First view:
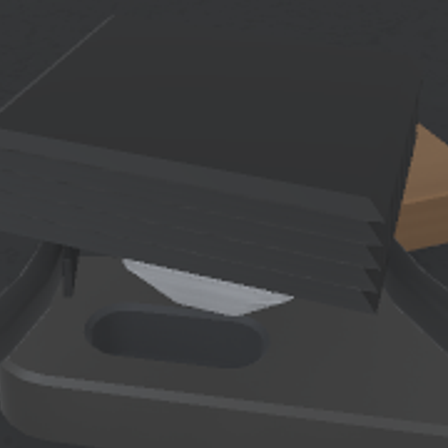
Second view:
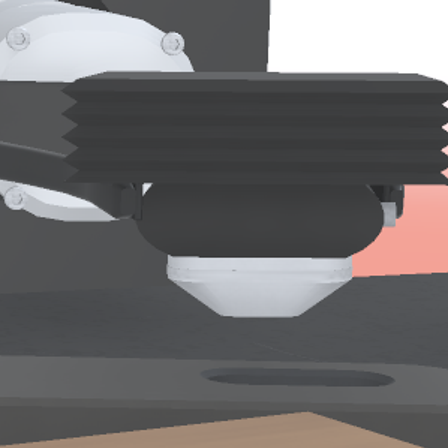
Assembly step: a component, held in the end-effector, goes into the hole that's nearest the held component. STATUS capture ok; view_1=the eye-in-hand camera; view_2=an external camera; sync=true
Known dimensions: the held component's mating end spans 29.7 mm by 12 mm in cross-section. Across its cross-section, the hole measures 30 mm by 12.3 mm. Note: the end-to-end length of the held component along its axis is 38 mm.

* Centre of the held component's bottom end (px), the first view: (209, 299)
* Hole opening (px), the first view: (176, 333)
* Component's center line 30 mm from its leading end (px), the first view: (215, 134)
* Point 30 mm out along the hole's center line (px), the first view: (171, 177)
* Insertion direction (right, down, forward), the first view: [0.03, 0.95, 0.30]
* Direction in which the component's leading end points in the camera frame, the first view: [-0.01, 0.95, 0.31]
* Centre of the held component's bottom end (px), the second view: (259, 314)
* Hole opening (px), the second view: (297, 377)
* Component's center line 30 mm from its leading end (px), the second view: (260, 126)
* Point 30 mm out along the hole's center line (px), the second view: (307, 191)
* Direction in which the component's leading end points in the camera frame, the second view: [-0.01, 0.97, 0.23]
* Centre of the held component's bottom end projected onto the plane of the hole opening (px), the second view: (256, 372)
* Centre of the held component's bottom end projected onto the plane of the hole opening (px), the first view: (210, 349)
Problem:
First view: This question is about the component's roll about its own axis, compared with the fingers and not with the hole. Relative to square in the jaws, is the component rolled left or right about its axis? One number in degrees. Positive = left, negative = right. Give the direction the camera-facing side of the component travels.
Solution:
+20
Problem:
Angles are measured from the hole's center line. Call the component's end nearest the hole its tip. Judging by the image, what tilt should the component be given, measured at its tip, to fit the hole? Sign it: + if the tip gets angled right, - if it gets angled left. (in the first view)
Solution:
2°
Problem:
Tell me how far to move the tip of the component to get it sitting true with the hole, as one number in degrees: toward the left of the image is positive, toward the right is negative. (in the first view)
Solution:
-2°
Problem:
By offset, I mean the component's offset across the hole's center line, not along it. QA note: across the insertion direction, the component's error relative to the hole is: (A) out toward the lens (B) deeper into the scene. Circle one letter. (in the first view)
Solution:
A
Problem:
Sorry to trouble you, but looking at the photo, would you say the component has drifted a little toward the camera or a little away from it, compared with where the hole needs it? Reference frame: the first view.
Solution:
toward
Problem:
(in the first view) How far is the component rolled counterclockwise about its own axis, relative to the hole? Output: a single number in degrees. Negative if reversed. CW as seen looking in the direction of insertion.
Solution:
-8
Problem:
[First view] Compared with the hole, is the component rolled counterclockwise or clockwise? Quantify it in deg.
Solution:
Clockwise, 8°
